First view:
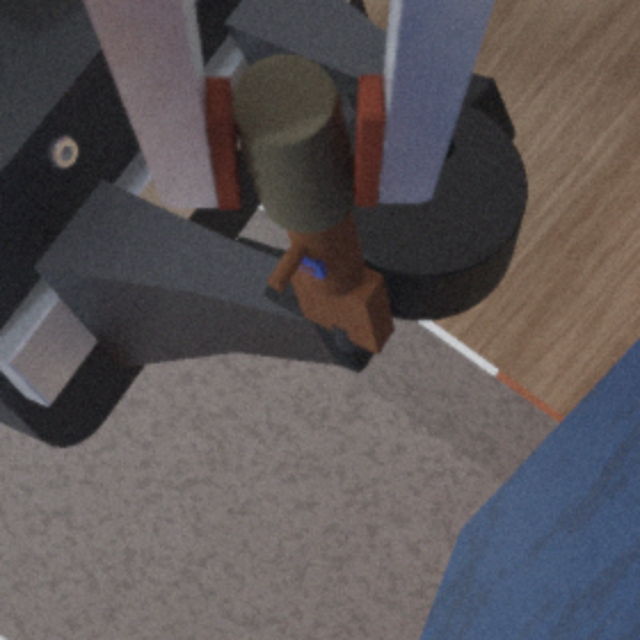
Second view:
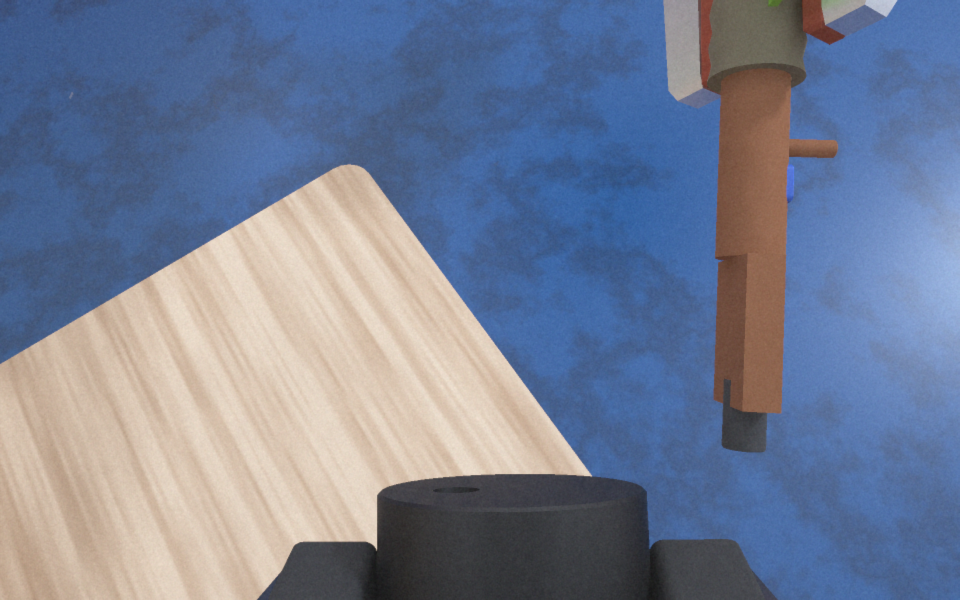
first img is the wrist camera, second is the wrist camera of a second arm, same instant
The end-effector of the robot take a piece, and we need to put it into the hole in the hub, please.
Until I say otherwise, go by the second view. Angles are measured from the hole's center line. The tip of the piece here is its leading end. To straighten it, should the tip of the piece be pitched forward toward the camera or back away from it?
The tip should be pitched forward toward the camera.

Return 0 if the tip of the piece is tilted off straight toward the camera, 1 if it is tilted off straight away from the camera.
1

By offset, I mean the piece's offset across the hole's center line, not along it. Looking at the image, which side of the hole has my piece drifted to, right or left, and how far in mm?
Right, 32.1 mm

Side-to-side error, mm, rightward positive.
32.1 mm

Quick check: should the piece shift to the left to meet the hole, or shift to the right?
It should shift to the left.

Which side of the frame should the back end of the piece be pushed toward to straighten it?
Left

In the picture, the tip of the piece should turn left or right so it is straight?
right

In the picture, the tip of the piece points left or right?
left

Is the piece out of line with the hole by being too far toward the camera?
No

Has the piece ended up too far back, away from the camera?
Yes
